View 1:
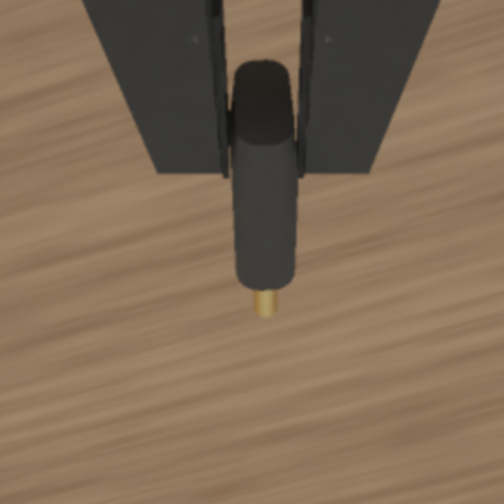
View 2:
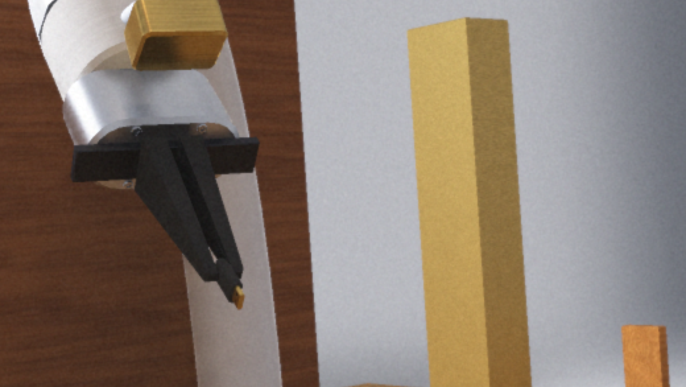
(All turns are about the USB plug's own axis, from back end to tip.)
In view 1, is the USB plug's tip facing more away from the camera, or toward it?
away
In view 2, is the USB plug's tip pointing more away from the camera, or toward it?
toward
